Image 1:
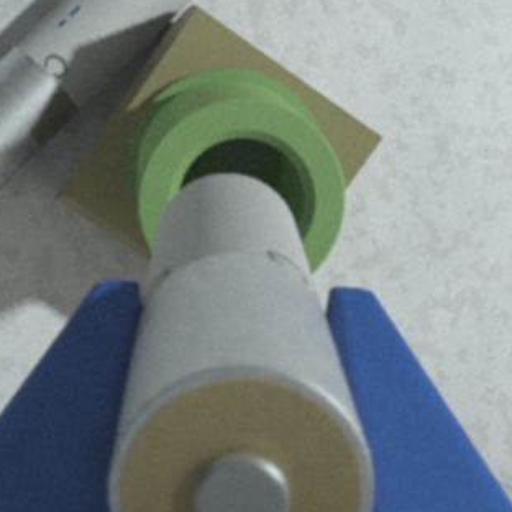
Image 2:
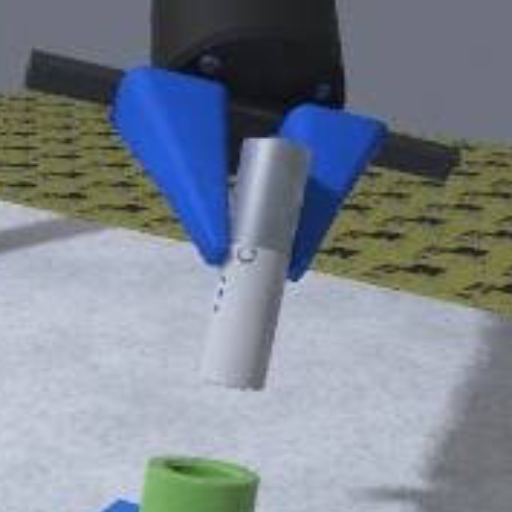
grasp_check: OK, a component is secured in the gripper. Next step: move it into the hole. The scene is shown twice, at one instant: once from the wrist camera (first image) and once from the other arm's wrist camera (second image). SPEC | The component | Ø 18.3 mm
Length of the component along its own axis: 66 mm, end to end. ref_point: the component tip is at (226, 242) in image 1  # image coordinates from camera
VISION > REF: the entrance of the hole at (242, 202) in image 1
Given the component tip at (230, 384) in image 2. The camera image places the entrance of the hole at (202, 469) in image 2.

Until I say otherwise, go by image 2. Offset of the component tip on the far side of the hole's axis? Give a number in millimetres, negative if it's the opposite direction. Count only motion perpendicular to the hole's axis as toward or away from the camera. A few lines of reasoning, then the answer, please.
Image 2: tip at (230, 384), hole at (202, 469)
Image 1: tip at (226, 242), hole at (242, 202)
Let g be the gap along the axis, d the offset away from image 2's camera, and s the offset to the right in image 2
s ≈ 4.0 mm
In image 2 it looks 24.3 mm out along the axis: 0.98 g + 0.21 d = 24.3
In image 1 it looks -4.0 mm across the axis (right is positive): -0.69 d - 0.72 s = -4.0
Solving: g = 24.4 mm, d = 1.6 mm
So: +1.6
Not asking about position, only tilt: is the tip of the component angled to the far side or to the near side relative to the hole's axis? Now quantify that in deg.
2° to the near side
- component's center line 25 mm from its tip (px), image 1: (230, 305)
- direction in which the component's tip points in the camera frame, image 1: [-0.03, -0.15, 0.99]
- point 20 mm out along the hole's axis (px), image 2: (213, 399)
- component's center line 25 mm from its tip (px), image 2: (248, 294)
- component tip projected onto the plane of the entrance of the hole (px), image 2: (217, 470)
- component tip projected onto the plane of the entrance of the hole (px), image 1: (214, 203)
